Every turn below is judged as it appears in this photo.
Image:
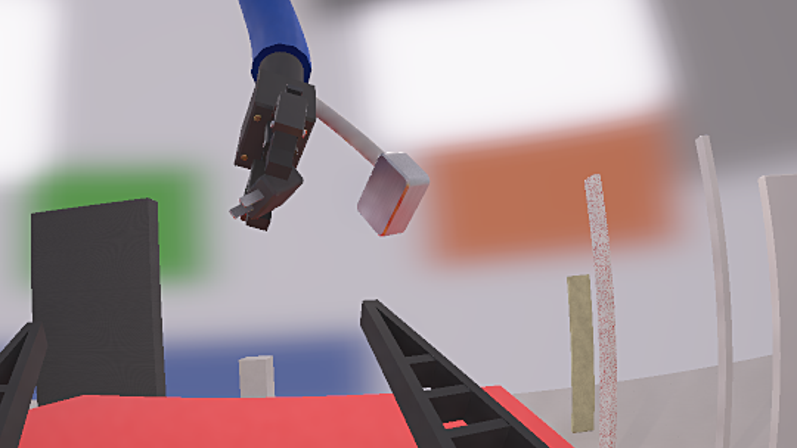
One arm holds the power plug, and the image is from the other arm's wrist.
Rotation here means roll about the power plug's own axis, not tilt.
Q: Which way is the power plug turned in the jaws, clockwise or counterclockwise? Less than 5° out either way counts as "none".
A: Clockwise
